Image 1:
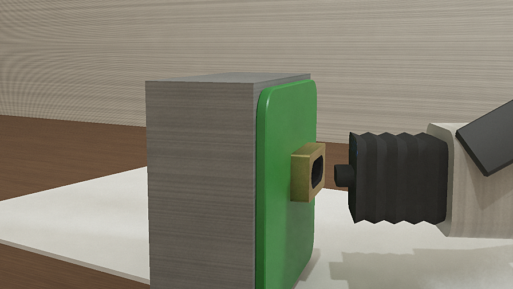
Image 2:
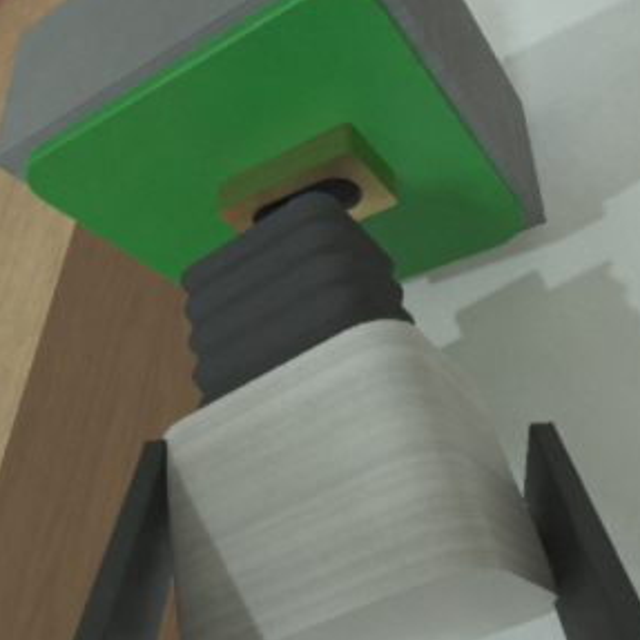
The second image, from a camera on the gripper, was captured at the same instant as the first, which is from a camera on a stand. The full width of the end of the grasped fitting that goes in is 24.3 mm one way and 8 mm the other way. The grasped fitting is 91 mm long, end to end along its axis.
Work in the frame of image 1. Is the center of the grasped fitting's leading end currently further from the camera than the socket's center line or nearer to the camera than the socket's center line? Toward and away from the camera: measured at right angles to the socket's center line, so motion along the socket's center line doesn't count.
nearer

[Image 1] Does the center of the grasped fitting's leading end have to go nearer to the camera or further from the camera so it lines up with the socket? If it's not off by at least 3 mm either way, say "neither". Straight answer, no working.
further

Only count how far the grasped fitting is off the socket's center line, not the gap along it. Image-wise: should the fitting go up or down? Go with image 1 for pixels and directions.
Up

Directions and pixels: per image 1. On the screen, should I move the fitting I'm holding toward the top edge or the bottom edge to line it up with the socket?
top

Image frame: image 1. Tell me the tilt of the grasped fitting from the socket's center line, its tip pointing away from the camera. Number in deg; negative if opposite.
-12.7

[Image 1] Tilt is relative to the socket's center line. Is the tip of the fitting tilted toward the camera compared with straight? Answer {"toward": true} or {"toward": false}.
{"toward": true}

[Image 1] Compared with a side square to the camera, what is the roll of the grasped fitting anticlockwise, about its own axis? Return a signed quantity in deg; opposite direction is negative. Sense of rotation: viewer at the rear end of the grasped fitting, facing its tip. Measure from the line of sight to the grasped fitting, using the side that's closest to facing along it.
9.8

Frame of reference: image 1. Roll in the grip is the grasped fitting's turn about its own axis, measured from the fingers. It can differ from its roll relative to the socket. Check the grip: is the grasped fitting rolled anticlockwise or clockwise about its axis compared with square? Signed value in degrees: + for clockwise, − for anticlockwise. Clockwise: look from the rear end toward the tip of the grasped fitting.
-29.2

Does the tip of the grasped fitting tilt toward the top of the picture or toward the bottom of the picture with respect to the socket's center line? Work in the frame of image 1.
down

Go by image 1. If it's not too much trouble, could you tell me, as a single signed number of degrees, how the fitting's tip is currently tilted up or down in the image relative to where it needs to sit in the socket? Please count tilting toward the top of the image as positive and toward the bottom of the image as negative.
-3.1°

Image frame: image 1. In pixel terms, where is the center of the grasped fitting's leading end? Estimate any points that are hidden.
(335, 175)

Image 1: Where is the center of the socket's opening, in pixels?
(317, 171)

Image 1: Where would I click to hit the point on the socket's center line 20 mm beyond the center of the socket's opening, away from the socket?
(358, 174)

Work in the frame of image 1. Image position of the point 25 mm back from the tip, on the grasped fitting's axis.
(389, 175)

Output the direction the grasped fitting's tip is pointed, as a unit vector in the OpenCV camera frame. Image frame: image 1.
[-1.00, -0.01, 0.08]

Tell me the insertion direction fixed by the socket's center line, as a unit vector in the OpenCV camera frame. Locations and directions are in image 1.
[-0.95, -0.05, 0.30]

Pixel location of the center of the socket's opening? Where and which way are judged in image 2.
(306, 208)

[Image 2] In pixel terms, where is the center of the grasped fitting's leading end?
(284, 250)

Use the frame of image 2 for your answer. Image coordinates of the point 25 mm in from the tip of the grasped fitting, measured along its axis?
(304, 332)

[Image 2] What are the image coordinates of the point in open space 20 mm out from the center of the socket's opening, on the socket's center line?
(307, 277)

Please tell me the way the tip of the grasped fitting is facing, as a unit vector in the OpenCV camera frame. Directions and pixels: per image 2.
[-0.20, -0.80, 0.57]

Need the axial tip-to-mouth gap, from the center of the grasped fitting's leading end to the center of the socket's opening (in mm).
9.8

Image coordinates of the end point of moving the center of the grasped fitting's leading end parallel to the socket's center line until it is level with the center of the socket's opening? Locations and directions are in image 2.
(284, 217)

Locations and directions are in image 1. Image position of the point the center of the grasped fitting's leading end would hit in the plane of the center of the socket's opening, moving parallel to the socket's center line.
(314, 173)

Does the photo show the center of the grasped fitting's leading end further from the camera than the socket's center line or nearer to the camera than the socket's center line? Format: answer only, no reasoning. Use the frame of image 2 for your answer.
further

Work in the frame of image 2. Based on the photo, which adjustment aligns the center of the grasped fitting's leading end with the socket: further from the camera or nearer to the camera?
nearer
